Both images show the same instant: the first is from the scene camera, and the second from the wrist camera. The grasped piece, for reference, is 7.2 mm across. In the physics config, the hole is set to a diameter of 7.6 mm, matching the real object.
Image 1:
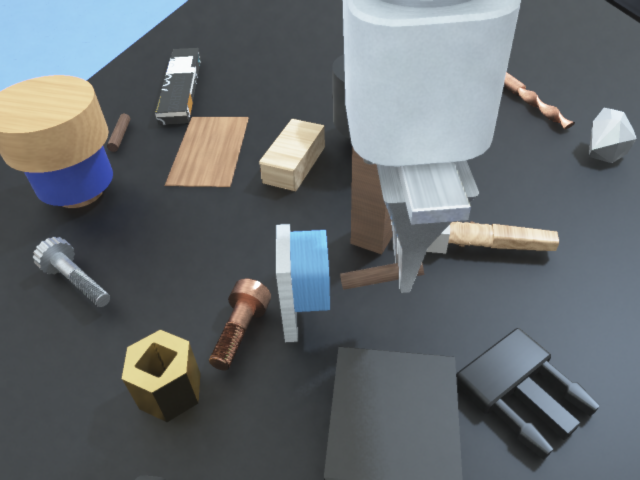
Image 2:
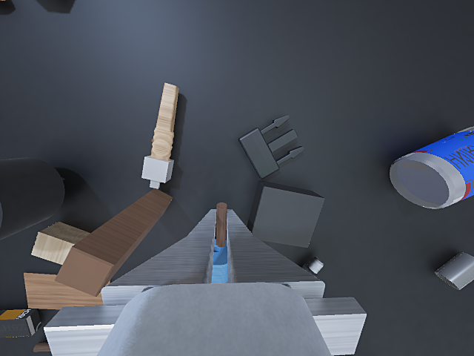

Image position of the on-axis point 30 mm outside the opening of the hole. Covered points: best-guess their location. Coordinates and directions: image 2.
[217, 213]
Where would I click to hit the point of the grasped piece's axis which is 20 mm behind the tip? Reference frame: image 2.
[221, 223]
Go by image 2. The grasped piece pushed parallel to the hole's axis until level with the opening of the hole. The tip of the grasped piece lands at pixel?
[220, 250]
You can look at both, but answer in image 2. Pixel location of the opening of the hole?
[216, 248]
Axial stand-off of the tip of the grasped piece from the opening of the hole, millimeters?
5.9 mm
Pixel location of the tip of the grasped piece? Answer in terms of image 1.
[342, 281]
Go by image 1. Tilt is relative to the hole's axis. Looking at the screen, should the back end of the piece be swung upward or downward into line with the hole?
downward
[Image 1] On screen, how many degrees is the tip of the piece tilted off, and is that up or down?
7°, down
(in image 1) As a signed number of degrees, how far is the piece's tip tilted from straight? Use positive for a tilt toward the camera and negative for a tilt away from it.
-8°
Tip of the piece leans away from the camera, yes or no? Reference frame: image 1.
Yes
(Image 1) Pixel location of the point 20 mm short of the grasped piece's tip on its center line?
[387, 273]
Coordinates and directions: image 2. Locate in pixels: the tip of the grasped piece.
[220, 243]
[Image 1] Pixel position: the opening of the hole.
[328, 279]
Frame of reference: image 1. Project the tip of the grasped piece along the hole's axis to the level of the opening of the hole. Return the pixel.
[328, 282]
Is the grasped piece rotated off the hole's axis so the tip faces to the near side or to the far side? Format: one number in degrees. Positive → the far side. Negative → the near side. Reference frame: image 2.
+11
